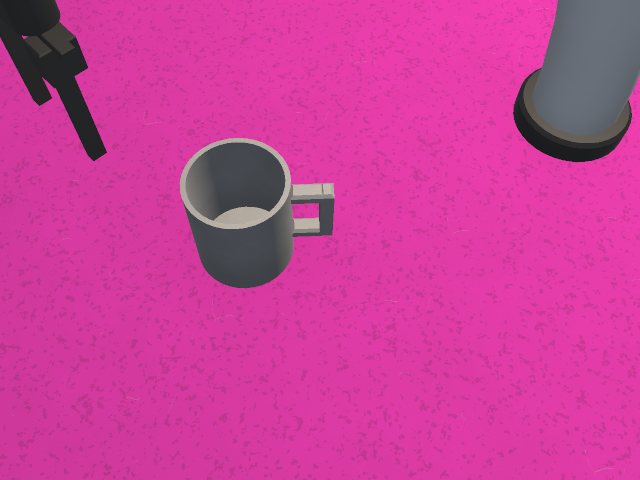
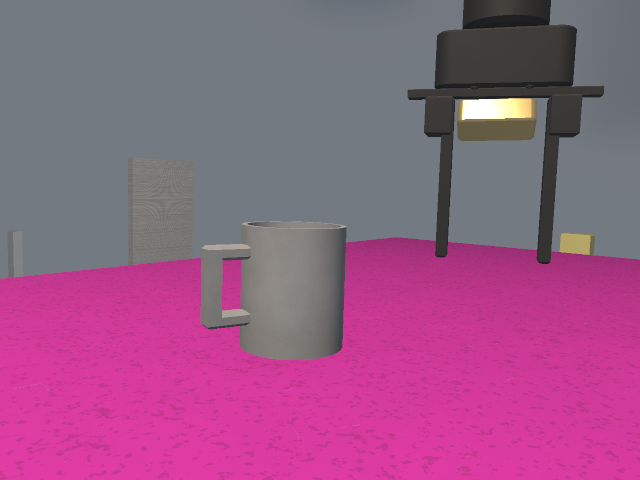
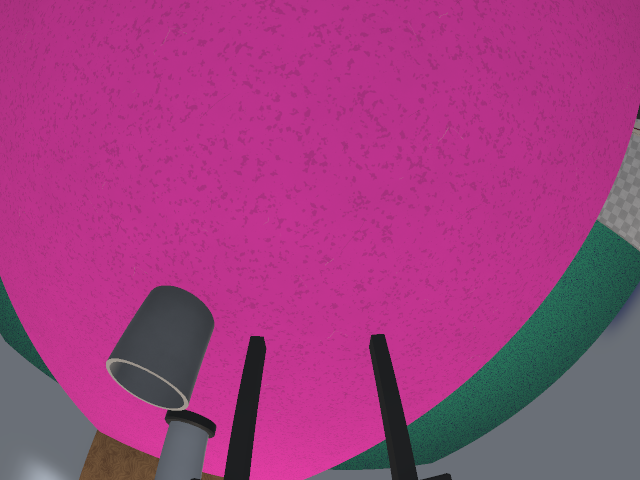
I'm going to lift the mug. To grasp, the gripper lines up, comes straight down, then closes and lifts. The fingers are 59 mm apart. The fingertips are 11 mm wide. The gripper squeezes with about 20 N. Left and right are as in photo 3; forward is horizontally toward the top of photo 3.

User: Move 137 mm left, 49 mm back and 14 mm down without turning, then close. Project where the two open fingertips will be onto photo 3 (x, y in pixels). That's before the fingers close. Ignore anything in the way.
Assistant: (127, 348) and (182, 358)

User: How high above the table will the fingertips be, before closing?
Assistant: 46 mm

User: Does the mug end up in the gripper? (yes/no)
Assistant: yes

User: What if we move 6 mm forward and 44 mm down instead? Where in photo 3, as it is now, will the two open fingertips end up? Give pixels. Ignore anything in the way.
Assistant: (273, 285) and (360, 284)

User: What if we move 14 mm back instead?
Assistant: (268, 355) and (366, 353)

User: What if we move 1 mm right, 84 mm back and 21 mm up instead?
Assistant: (281, 427) and (359, 426)

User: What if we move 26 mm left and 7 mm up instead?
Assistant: (219, 347) and (323, 350)

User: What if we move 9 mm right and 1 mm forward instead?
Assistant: (280, 340) and (384, 337)

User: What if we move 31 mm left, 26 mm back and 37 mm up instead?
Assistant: (212, 412) and (315, 420)

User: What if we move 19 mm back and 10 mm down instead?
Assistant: (271, 347) and (363, 345)

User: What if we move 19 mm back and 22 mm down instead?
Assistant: (272, 333) and (360, 332)
